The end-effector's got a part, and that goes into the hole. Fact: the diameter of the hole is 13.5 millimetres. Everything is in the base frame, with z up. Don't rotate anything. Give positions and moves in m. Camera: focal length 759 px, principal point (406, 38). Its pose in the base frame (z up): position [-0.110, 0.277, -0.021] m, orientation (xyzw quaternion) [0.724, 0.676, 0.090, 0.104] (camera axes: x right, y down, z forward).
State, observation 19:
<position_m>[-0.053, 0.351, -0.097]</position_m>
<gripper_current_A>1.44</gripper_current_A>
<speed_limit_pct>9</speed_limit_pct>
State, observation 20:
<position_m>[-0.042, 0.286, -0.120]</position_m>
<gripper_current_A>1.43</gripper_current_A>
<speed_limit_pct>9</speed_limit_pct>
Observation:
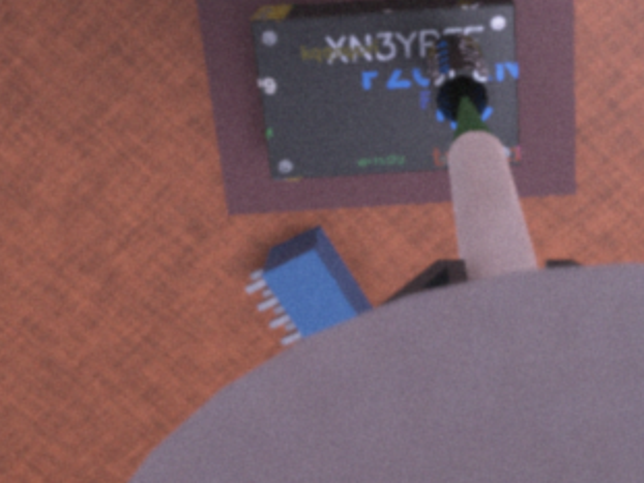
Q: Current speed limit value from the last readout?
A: 9%
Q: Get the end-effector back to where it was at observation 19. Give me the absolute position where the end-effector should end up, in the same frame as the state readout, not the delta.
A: [-0.053, 0.351, -0.097]
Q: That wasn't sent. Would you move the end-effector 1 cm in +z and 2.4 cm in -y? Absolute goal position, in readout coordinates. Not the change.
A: [-0.042, 0.262, -0.110]
